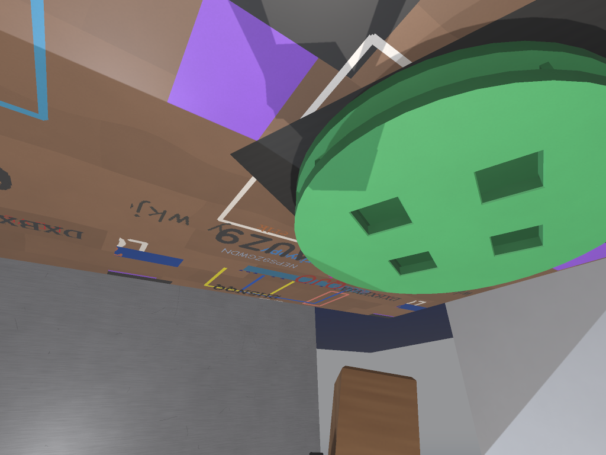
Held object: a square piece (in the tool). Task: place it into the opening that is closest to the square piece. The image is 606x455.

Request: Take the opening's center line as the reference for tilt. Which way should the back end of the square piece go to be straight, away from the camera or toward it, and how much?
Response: Away from the camera, 5 degrees.

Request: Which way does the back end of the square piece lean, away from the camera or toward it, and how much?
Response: Toward the camera, 5 degrees.

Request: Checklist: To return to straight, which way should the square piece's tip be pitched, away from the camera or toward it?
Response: The tip should be pitched 5° toward the camera.

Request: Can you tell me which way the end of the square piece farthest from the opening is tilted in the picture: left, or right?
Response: Left

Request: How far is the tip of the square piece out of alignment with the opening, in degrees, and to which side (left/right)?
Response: 6 degrees, right

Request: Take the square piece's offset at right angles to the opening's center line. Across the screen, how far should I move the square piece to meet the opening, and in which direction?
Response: 12.1 mm to the right

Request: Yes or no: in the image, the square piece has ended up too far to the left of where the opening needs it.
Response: Yes

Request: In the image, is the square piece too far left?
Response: Yes

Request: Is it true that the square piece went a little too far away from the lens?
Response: No

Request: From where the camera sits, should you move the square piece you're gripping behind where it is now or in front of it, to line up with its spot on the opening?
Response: Behind
